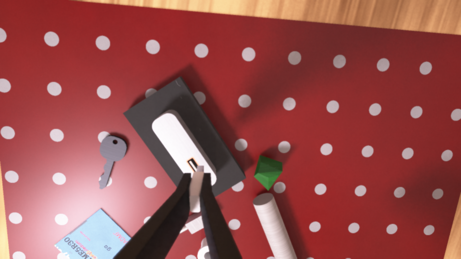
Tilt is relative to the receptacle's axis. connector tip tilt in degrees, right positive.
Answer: 2.9
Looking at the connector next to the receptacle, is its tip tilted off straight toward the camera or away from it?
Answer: Its tip is tilted off toward the camera.
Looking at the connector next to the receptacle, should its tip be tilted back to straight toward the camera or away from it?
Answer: Its tip should be tilted back away from the camera.
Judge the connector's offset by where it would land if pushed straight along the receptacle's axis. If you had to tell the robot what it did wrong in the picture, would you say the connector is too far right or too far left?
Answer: I'd say it's too far right.
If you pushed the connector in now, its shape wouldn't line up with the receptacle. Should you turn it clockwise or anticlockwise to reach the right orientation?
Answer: Turn it anticlockwise.
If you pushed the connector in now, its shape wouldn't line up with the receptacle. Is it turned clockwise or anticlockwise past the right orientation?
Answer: It's turned clockwise past it.
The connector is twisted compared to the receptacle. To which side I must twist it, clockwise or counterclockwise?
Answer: Counterclockwise
